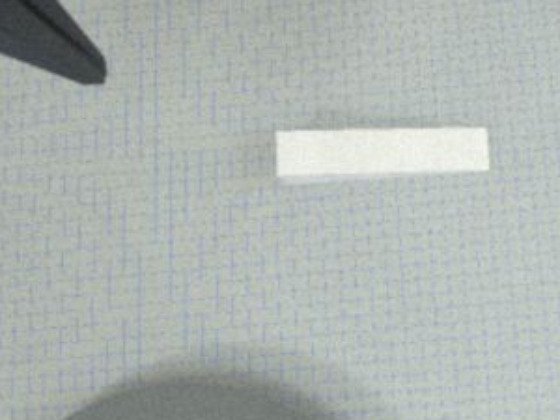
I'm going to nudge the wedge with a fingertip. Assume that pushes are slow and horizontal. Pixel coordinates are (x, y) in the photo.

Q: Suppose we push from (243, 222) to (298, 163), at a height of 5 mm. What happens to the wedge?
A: It slides, and turns clockwise by about 10° (seen from above).
